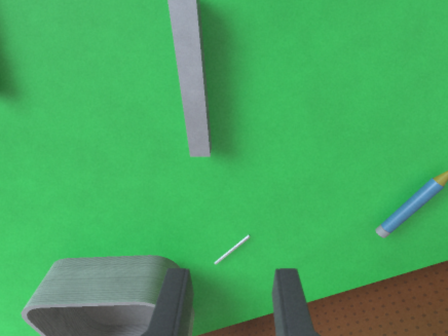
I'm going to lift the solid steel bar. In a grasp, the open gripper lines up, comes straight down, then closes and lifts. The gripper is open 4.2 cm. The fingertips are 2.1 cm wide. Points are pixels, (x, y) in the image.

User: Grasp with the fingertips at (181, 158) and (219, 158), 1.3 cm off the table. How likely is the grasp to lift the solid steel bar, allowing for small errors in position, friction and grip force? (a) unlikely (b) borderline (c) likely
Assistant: b
